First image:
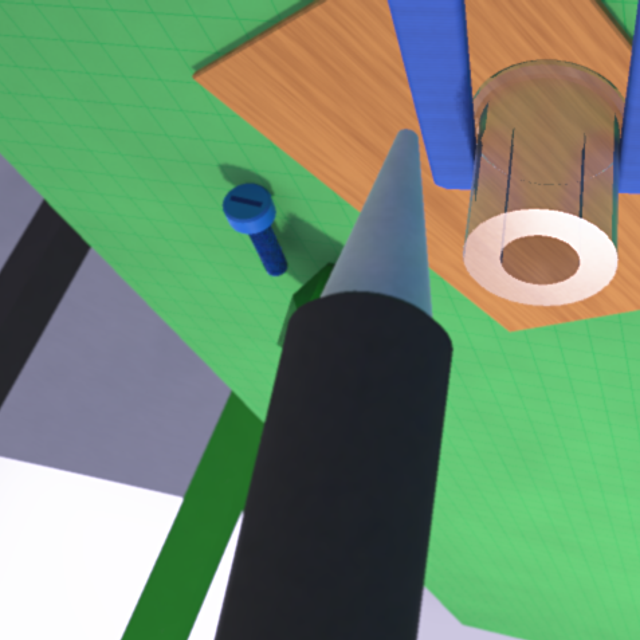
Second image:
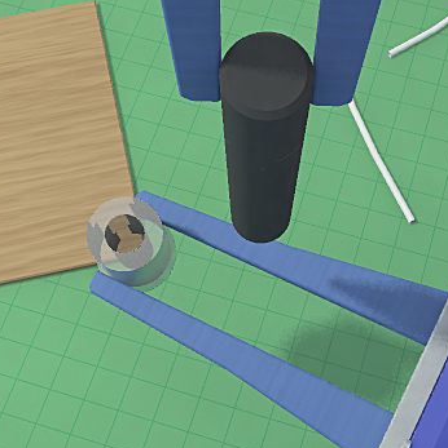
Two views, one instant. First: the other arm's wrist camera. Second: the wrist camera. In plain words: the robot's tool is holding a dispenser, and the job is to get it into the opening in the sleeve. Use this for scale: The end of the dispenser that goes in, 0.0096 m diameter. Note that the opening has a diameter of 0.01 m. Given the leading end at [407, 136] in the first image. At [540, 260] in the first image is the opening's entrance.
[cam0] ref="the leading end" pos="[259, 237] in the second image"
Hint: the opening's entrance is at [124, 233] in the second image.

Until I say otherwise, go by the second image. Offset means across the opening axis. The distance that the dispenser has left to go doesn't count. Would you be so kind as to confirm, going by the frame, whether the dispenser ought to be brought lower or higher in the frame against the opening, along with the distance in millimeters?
Higher, 3.8 mm

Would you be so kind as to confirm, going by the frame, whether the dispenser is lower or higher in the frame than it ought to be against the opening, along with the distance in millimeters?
Lower, 3.8 mm

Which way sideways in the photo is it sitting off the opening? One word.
right

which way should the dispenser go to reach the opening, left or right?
left

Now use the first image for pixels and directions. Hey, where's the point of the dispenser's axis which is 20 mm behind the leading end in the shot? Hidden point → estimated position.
[374, 321]

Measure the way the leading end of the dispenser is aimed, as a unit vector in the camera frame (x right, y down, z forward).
[0.05, -0.85, 0.53]

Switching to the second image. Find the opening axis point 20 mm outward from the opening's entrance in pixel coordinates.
[112, 213]

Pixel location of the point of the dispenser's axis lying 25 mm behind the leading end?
[261, 210]

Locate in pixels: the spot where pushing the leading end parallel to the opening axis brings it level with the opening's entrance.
[259, 248]

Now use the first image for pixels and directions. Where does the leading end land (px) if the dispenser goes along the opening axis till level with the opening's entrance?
[423, 49]

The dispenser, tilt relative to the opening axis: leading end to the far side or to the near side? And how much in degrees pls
0.0°

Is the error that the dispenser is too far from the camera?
No
